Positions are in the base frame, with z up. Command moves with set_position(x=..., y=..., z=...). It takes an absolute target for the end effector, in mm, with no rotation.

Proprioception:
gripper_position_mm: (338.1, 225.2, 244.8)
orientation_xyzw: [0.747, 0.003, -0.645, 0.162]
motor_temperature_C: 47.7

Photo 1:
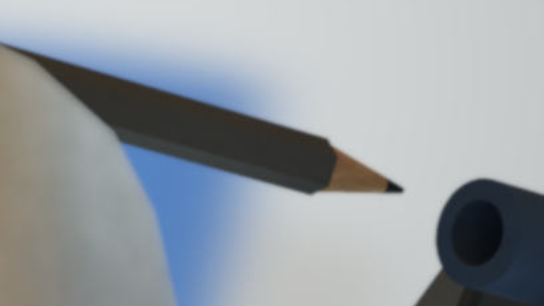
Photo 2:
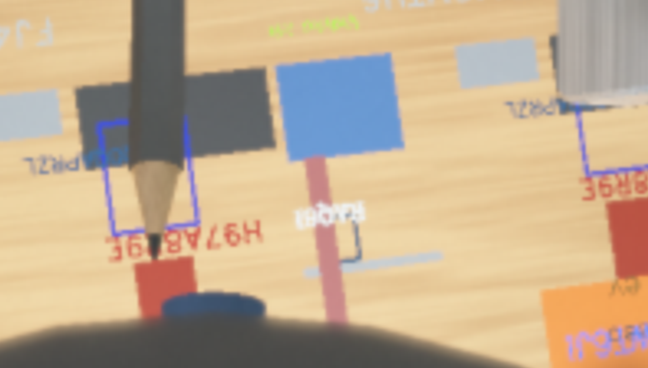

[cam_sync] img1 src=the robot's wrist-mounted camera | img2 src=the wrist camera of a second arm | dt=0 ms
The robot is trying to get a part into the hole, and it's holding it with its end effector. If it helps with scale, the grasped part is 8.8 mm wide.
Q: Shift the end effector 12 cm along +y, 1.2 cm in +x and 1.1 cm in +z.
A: set_position(x=350.1, y=345.2, z=255.8)

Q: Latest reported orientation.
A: [0.747, 0.003, -0.645, 0.162]
